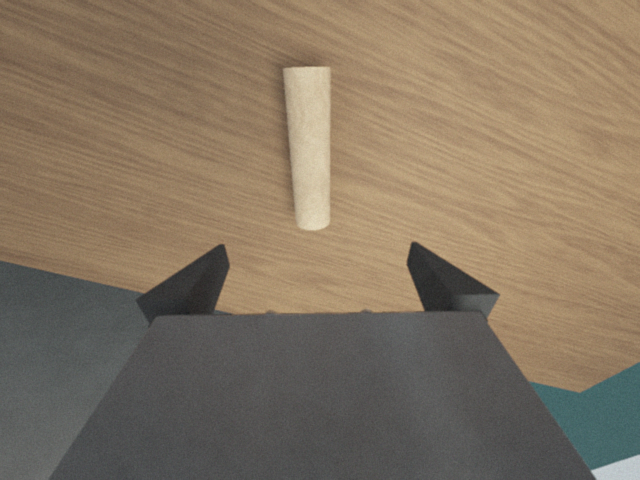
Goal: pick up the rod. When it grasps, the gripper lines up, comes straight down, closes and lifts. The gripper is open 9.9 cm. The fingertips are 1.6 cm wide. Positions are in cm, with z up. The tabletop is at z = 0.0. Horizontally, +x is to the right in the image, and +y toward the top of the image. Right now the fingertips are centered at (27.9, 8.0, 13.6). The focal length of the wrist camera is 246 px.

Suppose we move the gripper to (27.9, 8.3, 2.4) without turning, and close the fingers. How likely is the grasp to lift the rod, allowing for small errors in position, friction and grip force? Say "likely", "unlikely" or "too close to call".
too close to call
